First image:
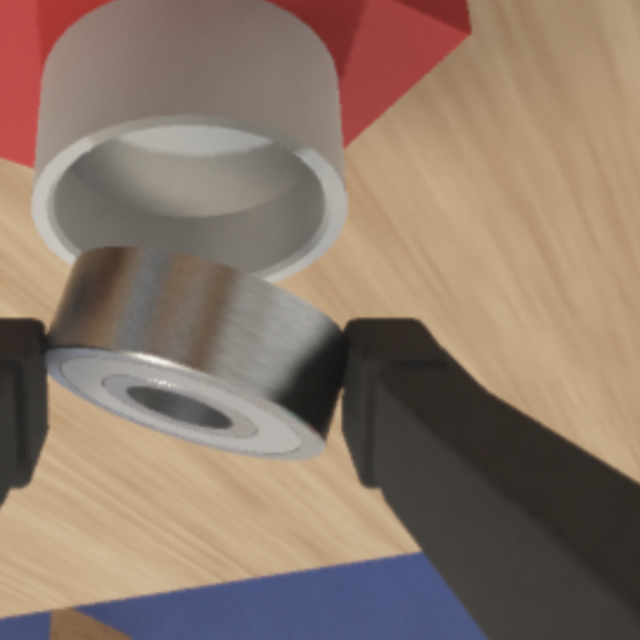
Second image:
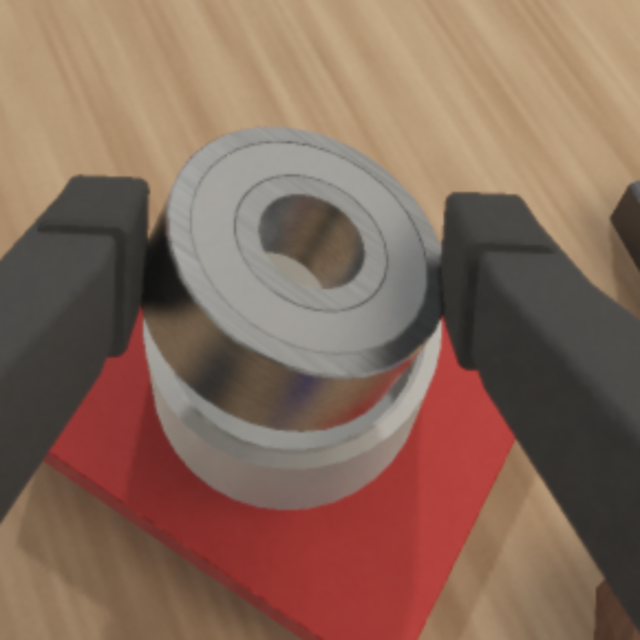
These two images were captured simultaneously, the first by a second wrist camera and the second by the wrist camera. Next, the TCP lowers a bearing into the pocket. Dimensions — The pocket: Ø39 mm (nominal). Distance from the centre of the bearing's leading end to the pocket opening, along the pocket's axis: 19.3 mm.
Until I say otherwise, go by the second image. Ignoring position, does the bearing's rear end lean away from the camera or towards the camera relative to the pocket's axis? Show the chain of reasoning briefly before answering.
Leading end at x=277, y=297
10 mm back along its center line: x=303, y=255
If it were straight, that would be at x=279, y=265
The difference has a component of 15.1 px away from the camera
At about 7.25 px/mm, that's 15.1 / 7.25 = 2.1 mm
Its rear end leans asin(2.1 / 10) = 12° that way, so its leading end points towards the camera
Answer: Away
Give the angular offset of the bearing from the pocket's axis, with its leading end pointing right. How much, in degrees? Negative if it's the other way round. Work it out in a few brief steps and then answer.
Leading end at x=277, y=297
10 mm back along its center line: x=303, y=255
If it were straight, that would be at x=279, y=265
The difference has a component of 22.9 px right
At about 7.85 px/mm, that's 22.9 / 7.85 = 2.9 mm
Its rear end leans asin(2.9 / 10) = 17° that way, so its leading end points left
Answer: -17
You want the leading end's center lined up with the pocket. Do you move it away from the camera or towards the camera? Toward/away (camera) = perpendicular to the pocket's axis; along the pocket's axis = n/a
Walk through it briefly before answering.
The second image: leading end at x=277, y=297, pocket at x=293, y=315
The first image: leading end at x=210, y=313, pocket at x=189, y=215
Let g be the gap along the axis, d the offset away from the second image's camera, and s the offset to the right in the second image
s ≈ -2.6 mm
In the second image it looks 2.1 mm out along the axis: 0.38 g + 0.92 d + 0.02 s = 2.1
In the first image it looks 12.6 mm out along the axis: 0.82 g + 0.57 d - 0.02 s = 12.6
Solving: g = 19.2 mm, d = -5.6 mm
Answer: Away
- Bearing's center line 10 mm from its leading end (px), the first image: x=187, y=383
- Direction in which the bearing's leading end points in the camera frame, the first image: [0.30, -0.90, 0.32]
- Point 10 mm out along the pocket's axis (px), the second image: x=296, y=288
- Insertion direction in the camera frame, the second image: [-0.07, 0.59, 0.80]
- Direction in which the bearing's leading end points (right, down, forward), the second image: [-0.36, 0.69, 0.62]
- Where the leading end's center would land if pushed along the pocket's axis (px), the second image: x=273, y=350
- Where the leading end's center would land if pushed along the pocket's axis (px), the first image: x=209, y=193
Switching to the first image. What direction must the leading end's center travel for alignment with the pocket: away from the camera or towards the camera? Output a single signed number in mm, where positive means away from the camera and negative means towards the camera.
5.5
